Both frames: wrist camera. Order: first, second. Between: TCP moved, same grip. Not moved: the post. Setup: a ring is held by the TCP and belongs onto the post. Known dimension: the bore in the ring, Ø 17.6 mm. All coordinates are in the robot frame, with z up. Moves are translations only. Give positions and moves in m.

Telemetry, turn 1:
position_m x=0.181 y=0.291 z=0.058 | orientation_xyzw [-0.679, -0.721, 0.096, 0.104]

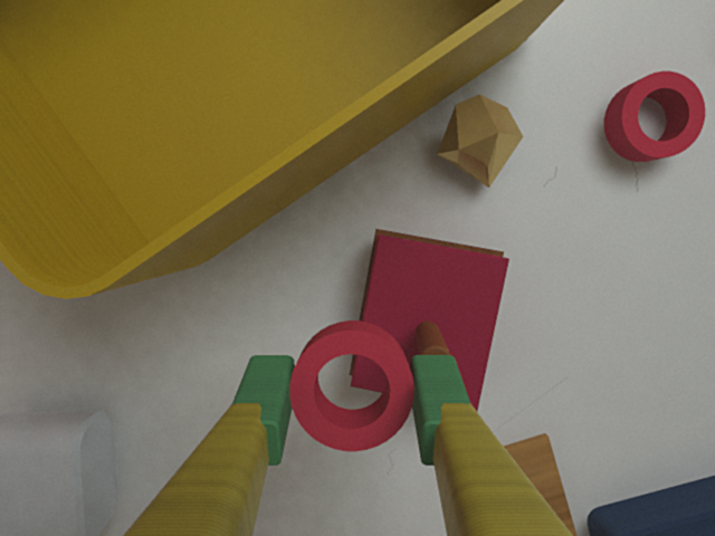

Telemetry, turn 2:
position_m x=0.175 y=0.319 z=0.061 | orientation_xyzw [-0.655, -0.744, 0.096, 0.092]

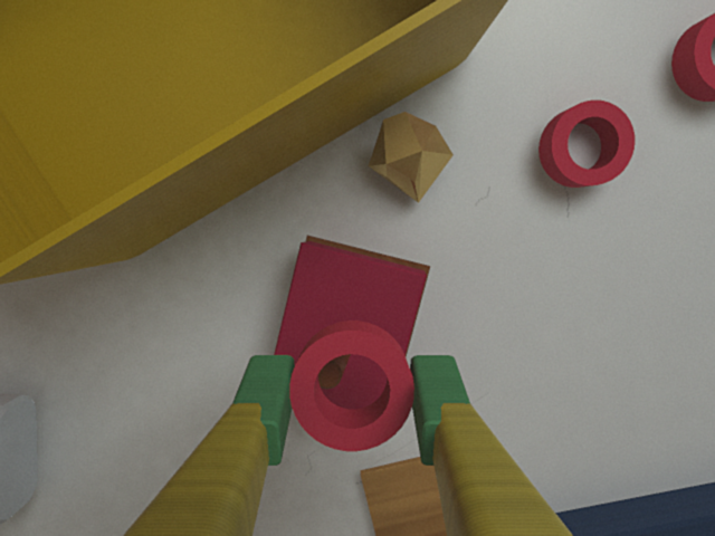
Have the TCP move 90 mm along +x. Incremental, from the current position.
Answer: x=0.090 y=0.000 z=0.000
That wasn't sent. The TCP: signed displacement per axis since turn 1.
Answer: x=-0.006 y=0.028 z=0.003
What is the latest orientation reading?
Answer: [-0.655, -0.744, 0.096, 0.092]
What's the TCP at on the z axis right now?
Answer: 0.061
